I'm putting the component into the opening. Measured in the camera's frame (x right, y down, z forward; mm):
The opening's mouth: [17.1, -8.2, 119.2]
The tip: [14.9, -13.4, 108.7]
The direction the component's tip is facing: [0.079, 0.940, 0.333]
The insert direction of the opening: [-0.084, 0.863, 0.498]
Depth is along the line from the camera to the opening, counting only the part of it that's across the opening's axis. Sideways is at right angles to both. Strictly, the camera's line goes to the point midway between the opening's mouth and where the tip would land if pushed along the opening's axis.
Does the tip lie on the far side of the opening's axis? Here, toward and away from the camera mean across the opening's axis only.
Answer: no
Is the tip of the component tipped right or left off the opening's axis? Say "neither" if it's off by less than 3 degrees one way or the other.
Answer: right
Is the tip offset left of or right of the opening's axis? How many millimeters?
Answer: left, 1.7 mm
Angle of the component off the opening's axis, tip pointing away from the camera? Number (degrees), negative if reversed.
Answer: -8.7
